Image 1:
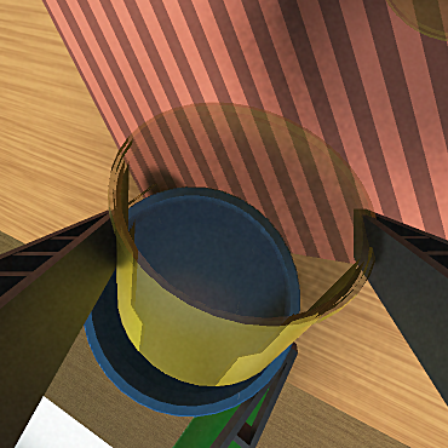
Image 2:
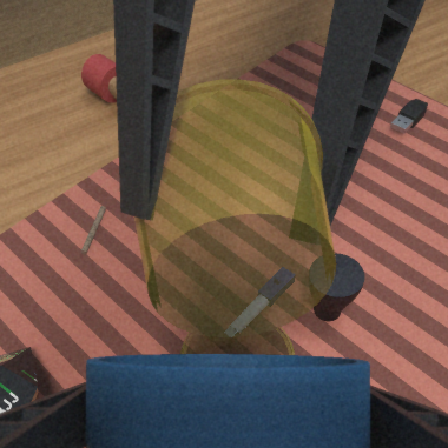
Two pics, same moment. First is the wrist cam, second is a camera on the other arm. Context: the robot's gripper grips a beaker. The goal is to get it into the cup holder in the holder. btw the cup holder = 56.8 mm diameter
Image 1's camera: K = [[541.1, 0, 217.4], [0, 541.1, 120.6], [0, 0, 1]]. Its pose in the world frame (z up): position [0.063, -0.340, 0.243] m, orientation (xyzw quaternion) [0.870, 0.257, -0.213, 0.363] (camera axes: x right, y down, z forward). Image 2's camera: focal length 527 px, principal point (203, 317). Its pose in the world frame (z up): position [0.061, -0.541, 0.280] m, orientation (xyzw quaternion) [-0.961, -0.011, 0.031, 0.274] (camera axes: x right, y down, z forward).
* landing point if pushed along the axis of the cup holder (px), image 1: (208, 292)
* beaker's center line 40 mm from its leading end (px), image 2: (222, 175)

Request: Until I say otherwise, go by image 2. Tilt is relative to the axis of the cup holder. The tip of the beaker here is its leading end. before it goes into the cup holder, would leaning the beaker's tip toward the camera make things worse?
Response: yes

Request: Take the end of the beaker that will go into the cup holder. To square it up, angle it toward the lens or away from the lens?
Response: Away from the lens
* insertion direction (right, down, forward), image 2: [-0.01, 1.00, -0.03]
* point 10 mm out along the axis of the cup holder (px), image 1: (187, 297)
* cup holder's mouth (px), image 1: (190, 295)
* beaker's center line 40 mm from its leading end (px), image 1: (247, 196)

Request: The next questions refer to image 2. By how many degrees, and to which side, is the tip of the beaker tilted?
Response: 8° to the right
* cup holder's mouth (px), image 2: (226, 359)
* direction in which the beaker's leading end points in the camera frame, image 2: [0.09, 0.80, -0.59]

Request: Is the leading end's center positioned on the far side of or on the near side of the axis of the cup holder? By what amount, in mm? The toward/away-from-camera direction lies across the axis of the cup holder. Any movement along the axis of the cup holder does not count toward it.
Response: far side, 4 mm

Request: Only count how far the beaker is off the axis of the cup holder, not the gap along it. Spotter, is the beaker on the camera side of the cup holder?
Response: No
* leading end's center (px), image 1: (206, 295)
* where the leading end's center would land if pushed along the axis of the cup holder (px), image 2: (241, 358)
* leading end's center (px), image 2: (242, 284)
